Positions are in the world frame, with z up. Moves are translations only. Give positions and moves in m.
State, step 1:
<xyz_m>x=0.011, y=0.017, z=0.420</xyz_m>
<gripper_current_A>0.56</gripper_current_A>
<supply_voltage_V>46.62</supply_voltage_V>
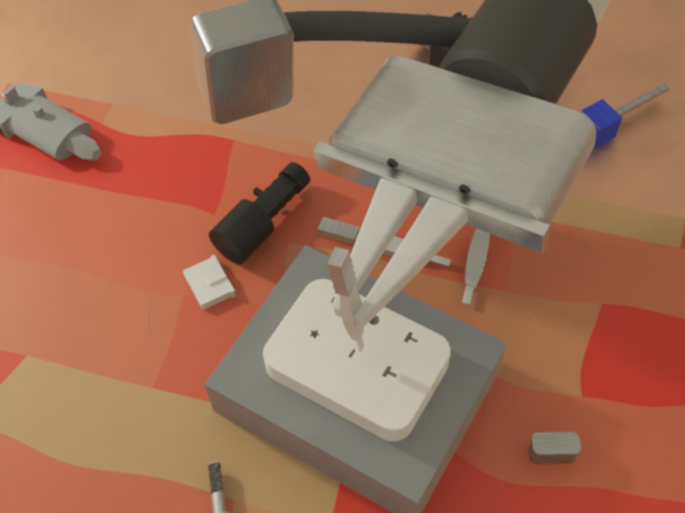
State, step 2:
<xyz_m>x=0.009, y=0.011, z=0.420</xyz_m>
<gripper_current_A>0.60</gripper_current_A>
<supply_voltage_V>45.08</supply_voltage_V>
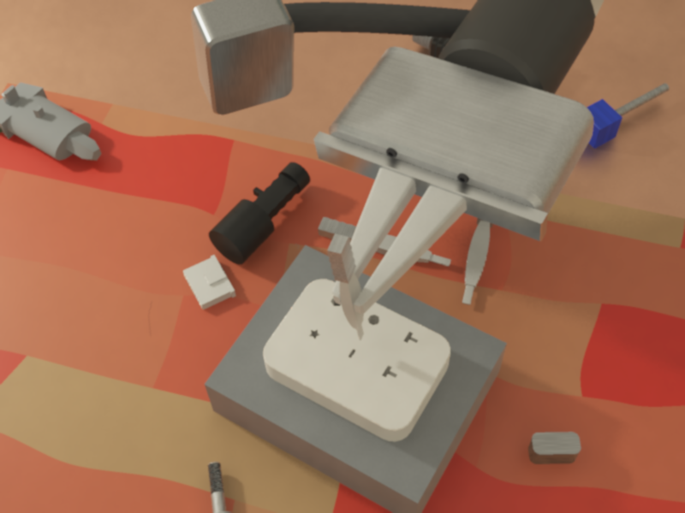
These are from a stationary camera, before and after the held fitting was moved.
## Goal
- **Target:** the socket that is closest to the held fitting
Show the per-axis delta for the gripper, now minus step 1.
x=-0.002, y=-0.006, z=0.000

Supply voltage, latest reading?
45.08 V

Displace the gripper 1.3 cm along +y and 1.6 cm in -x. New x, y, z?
x=-0.007, y=0.024, z=0.420
